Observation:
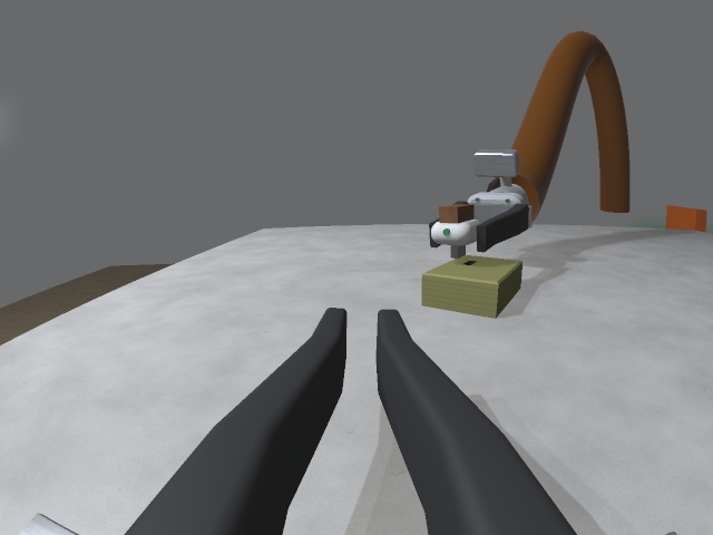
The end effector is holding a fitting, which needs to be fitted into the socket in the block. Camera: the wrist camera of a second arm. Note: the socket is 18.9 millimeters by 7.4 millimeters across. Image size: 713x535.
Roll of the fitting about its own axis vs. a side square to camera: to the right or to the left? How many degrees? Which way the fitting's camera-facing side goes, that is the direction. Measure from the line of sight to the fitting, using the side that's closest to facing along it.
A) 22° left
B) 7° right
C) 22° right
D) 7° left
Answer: A
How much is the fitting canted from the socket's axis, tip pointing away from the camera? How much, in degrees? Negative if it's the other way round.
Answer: 1
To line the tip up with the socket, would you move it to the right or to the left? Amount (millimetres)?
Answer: 10.0 mm right
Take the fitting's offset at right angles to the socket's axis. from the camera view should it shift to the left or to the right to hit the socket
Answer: to the right
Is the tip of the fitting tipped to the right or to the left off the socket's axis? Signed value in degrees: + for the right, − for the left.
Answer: 2
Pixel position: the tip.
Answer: (458, 256)
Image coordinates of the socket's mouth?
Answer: (470, 262)
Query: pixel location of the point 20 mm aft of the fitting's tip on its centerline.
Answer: (458, 232)
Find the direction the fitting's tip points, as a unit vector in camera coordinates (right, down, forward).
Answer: [0.06, 0.97, 0.21]
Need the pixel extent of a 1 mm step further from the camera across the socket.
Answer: 0.2
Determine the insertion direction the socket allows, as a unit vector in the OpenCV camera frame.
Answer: [0.03, 0.98, 0.21]
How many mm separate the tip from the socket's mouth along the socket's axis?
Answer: 5.3 mm
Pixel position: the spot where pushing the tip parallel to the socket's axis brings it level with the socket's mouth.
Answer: (458, 262)
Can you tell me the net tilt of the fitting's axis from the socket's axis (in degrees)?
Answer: 2
